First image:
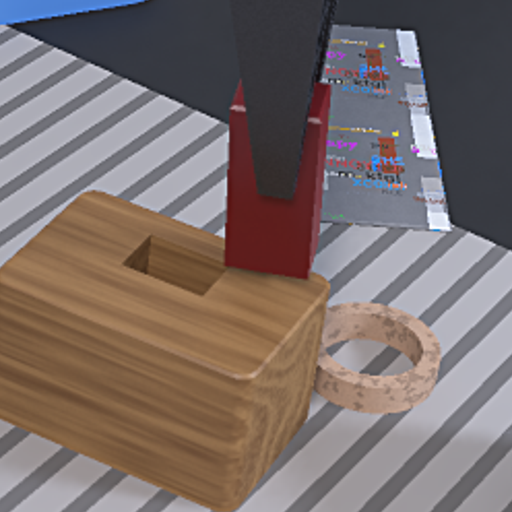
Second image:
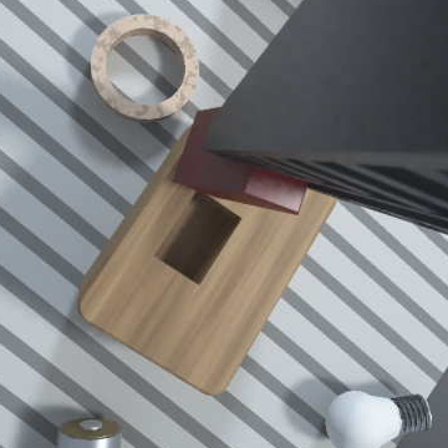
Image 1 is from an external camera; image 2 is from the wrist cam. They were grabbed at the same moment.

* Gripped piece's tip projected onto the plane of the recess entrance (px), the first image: (269, 269)
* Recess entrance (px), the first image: (176, 265)

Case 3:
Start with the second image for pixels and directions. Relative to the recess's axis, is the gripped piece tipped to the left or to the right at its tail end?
Right
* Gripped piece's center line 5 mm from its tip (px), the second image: (212, 154)

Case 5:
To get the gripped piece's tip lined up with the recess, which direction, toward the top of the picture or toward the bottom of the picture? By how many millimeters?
21.5 mm down
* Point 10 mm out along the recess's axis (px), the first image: (180, 229)
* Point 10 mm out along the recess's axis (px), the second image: (205, 238)
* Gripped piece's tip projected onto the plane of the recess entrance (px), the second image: (203, 156)
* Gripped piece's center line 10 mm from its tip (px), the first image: (273, 223)
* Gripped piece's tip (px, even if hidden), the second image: (206, 154)

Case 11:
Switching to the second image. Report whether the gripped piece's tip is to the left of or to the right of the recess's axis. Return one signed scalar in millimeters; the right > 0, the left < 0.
1.1
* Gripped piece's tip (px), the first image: (271, 255)

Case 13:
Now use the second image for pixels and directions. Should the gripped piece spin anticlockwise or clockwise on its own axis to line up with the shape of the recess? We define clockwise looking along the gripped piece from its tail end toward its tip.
Clockwise
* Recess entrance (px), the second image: (198, 236)
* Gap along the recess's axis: 4.1 mm
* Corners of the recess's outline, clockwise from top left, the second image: (198, 188), (242, 218), (199, 285), (153, 255)
